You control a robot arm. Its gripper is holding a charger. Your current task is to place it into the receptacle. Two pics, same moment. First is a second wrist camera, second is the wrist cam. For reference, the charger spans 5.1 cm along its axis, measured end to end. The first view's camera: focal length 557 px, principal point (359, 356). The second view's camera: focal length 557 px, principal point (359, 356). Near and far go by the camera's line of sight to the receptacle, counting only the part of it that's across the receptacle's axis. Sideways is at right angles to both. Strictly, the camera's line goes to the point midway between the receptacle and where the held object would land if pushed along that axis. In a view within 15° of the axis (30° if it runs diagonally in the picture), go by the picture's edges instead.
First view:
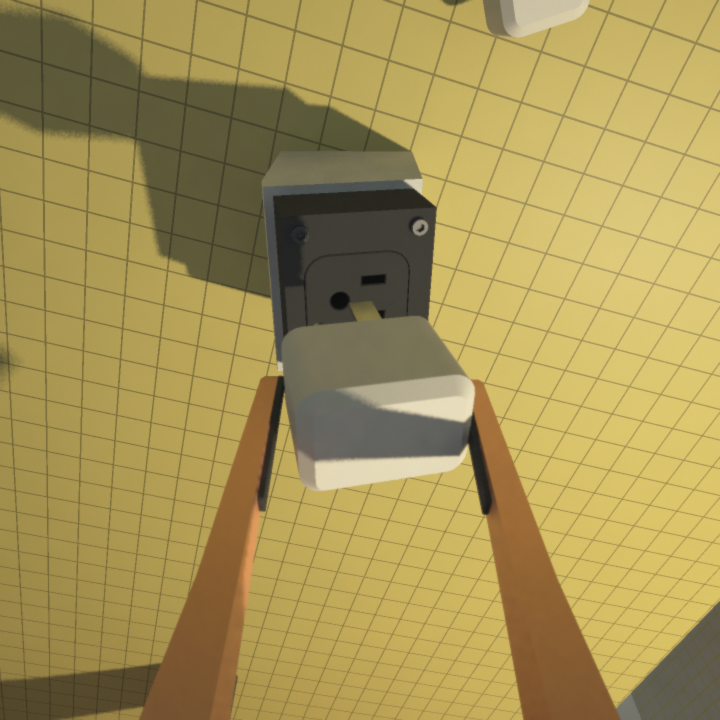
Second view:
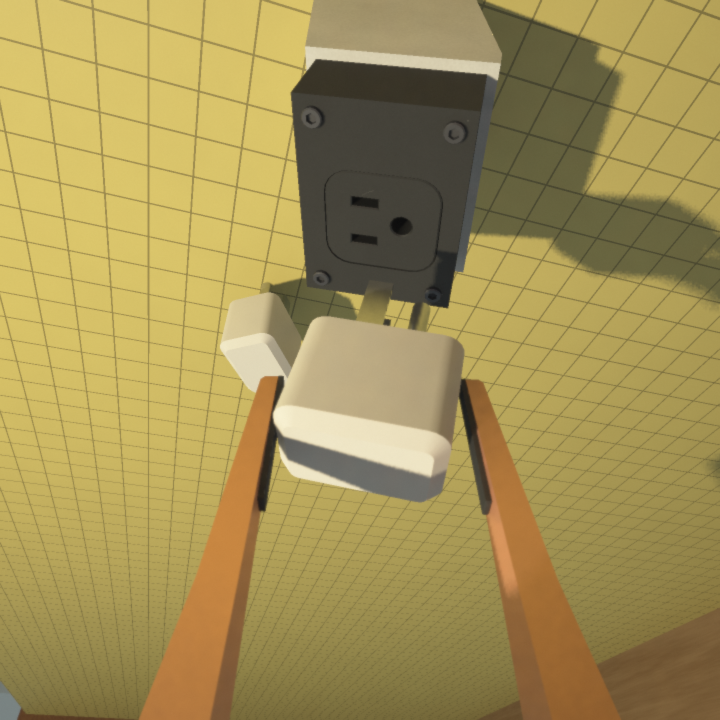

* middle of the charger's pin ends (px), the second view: (399, 304)
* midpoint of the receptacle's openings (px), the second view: (381, 224)
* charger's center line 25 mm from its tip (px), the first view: (361, 375)
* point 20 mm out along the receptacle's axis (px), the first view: (372, 328)
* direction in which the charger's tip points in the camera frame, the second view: [0.22, -0.72, 0.66]
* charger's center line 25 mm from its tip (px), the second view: (381, 373)
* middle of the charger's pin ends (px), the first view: (341, 326)
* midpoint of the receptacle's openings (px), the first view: (357, 299)
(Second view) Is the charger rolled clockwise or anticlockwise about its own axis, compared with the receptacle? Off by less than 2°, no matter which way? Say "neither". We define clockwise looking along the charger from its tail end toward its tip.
neither
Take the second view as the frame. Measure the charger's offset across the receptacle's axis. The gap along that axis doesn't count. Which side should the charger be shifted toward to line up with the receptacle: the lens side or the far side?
the lens side
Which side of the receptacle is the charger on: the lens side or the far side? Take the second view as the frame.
the far side
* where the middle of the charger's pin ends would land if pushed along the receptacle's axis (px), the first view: (324, 287)
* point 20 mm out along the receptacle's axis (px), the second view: (366, 265)
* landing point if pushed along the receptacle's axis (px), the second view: (415, 244)
